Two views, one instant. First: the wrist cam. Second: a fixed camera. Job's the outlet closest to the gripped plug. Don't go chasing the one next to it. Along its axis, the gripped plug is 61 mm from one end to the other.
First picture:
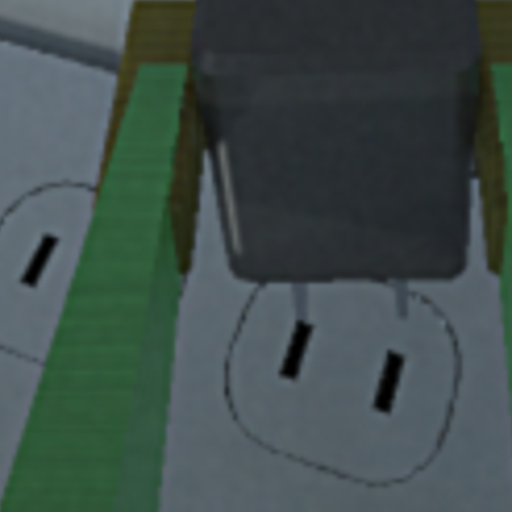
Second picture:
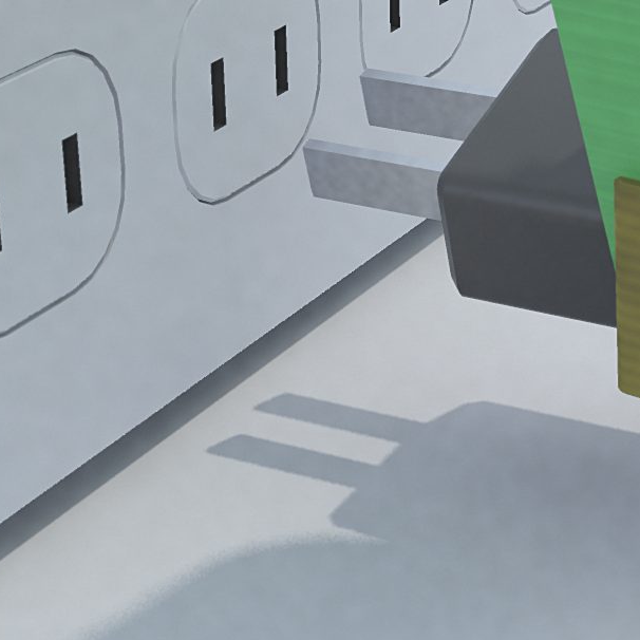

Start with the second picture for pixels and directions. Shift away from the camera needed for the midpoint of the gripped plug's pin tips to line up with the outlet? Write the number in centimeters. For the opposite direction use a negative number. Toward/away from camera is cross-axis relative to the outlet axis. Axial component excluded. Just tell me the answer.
-0.13

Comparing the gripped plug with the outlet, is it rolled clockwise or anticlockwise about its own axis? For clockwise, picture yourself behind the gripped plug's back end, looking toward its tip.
Anticlockwise

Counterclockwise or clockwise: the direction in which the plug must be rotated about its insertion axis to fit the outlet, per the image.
clockwise
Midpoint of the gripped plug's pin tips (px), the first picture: (352, 295)
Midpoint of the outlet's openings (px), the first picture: (342, 365)
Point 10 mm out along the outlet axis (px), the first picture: (339, 330)
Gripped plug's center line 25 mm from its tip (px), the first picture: (346, 189)
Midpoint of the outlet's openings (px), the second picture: (250, 77)
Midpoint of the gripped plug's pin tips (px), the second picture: (337, 131)
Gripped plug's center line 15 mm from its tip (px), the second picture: (467, 153)
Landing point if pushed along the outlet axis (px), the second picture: (250, 117)
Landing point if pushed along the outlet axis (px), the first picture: (354, 332)

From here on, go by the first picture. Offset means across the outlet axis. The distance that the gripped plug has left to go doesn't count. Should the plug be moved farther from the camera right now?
No

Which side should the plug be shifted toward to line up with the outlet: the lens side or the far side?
the lens side
